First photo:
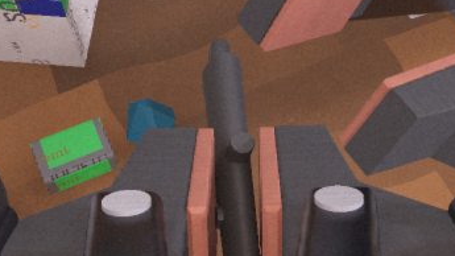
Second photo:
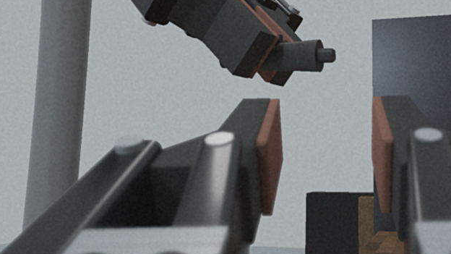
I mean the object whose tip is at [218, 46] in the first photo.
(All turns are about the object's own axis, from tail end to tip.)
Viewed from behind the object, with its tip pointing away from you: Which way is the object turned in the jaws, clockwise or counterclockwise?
clockwise
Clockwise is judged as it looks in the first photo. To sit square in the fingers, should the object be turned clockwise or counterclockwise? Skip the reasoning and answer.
counterclockwise
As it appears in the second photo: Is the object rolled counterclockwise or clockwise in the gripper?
counterclockwise
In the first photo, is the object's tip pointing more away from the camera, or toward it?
away
